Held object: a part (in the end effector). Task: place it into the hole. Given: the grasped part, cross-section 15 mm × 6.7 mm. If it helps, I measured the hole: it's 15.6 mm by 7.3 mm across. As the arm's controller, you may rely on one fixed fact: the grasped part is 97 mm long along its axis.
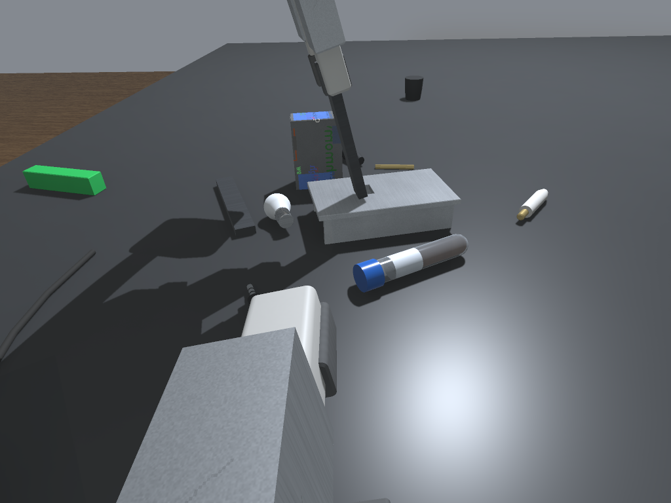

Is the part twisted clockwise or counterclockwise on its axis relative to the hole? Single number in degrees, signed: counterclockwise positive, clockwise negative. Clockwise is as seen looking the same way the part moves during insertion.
0.5
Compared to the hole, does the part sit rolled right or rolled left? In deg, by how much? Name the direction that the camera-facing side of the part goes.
right, 0.5 deg
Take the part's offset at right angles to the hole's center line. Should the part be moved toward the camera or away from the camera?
away from the camera
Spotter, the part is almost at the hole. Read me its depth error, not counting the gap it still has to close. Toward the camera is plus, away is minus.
+13 mm
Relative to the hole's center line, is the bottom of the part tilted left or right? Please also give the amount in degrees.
right, 13.1 deg
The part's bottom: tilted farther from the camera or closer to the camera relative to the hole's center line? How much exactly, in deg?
farther, 3.5 deg
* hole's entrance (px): (366, 189)
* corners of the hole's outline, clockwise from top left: (359, 185), (369, 184), (374, 193), (364, 194)
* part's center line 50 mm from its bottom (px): (343, 128)
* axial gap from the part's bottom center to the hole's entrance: 3 mm
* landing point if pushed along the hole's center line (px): (360, 197)
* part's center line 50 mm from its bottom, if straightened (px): (361, 125)
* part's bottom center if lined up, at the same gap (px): (367, 185)
